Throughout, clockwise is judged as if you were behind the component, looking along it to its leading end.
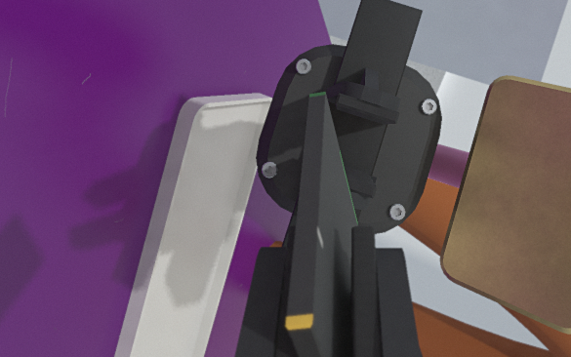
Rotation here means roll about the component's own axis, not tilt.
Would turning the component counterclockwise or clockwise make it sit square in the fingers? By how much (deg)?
11° clockwise
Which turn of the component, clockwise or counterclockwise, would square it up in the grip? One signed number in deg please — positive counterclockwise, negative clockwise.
-11
